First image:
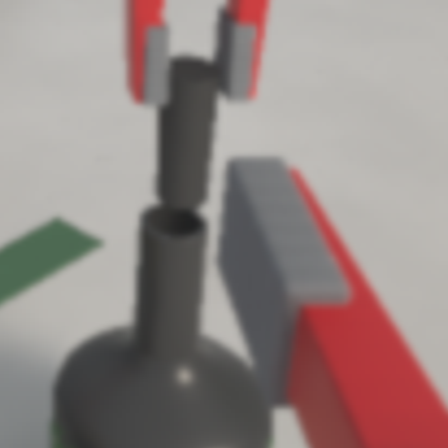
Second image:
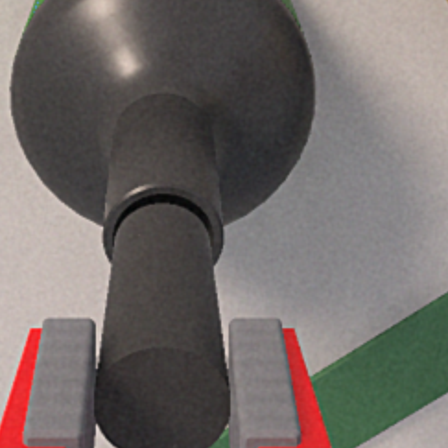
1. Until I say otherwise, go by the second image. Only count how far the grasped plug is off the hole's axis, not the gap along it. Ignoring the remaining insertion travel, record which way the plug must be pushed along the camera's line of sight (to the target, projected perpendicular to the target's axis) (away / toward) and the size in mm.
Away, 4 mm
